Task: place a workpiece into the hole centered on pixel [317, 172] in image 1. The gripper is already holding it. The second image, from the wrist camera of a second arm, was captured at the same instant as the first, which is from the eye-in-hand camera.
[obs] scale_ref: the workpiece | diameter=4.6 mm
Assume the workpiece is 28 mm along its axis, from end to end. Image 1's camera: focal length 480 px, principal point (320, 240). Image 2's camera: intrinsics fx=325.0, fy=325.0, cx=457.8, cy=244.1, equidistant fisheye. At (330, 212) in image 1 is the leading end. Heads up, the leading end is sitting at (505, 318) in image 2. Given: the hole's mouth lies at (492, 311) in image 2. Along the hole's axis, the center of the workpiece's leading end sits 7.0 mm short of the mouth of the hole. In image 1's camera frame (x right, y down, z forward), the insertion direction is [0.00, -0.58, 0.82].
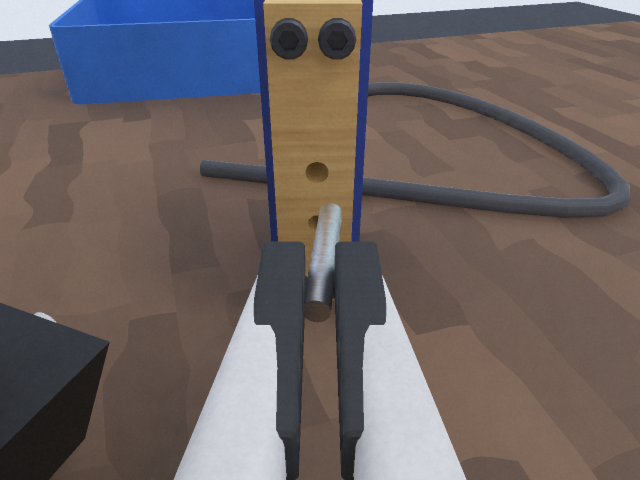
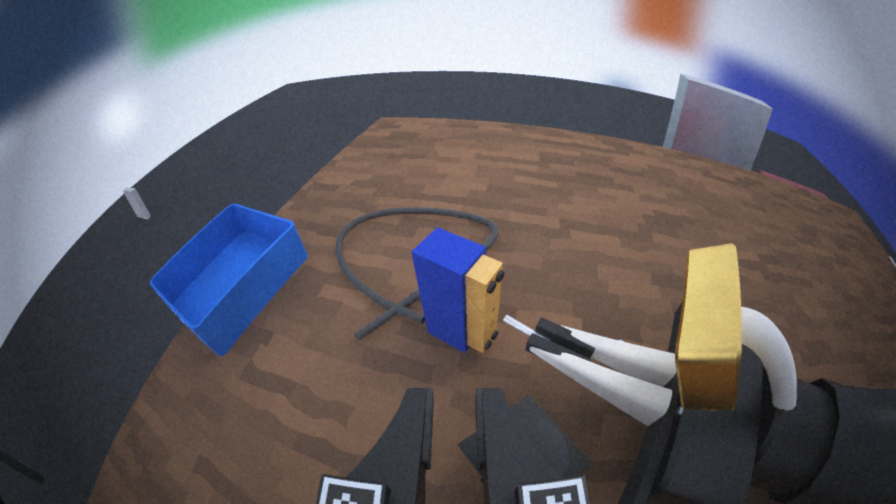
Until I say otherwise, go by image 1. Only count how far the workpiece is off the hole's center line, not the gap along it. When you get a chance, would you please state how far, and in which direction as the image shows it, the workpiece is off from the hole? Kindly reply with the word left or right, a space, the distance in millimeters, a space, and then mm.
right 2.7 mm
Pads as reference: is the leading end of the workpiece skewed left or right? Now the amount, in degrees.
6 deg right
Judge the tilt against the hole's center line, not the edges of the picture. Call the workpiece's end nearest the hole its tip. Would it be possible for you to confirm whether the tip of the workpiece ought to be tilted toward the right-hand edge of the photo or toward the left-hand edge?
It ought to be tilted toward the left-hand edge.
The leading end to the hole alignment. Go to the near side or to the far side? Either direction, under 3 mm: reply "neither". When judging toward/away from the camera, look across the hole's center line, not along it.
near side
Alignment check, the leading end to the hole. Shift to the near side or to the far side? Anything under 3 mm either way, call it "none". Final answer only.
near side
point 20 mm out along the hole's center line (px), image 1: (316, 226)
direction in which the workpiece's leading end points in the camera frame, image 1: [0.10, -0.58, 0.81]
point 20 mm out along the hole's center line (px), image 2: (524, 326)
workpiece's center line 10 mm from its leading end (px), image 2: (520, 326)
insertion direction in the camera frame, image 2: [-0.83, -0.35, 0.43]
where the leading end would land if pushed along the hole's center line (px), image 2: (494, 313)
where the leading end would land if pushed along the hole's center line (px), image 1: (330, 195)
